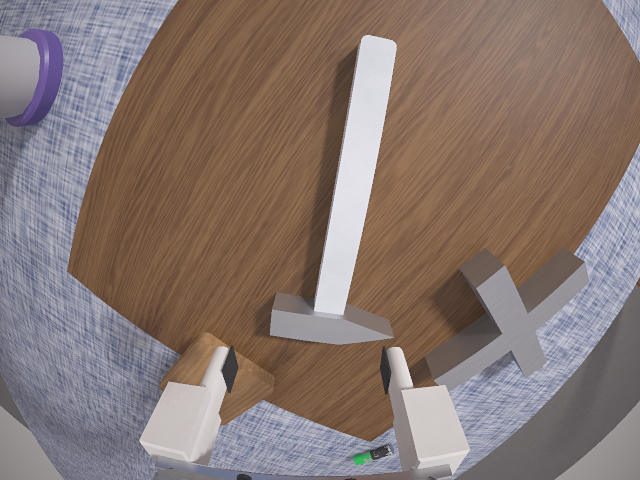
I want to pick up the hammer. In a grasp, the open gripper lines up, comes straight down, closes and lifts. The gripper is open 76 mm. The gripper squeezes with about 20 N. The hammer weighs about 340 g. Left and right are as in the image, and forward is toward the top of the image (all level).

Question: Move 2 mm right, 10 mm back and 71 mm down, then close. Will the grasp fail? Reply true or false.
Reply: false

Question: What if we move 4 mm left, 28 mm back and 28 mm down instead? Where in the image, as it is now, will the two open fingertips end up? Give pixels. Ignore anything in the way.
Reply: (246, 359) and (363, 360)

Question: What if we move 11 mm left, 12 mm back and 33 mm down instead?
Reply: (234, 334) and (352, 336)

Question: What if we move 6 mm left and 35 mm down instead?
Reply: (240, 318) and (363, 319)

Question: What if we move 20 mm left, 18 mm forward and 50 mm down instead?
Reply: (221, 282) and (339, 282)
